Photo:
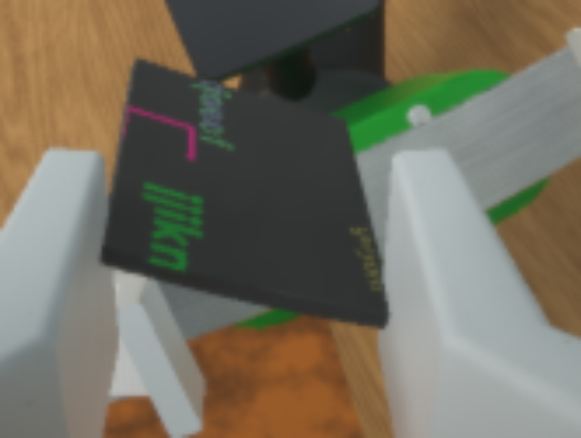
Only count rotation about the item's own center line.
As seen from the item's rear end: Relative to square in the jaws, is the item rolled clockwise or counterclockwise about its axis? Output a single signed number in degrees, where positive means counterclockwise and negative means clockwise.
-20
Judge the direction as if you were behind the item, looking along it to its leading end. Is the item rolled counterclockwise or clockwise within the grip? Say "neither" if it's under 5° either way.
Clockwise
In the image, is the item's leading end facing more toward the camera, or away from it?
Away
